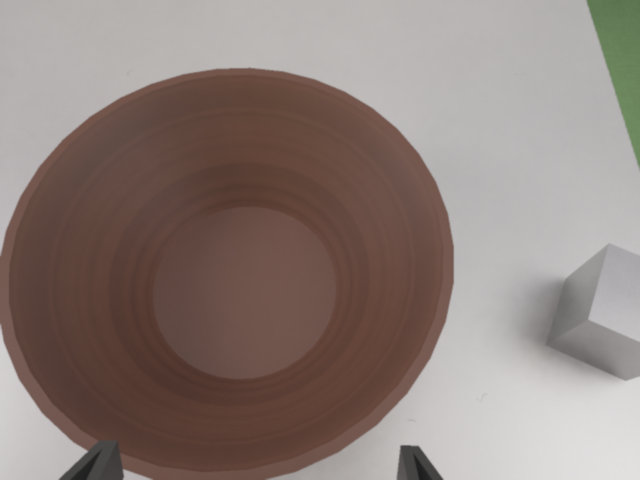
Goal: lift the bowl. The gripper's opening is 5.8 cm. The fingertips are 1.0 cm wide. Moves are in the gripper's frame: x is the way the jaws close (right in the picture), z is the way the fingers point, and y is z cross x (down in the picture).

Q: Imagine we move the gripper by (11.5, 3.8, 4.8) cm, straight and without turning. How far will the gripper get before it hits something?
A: All the way
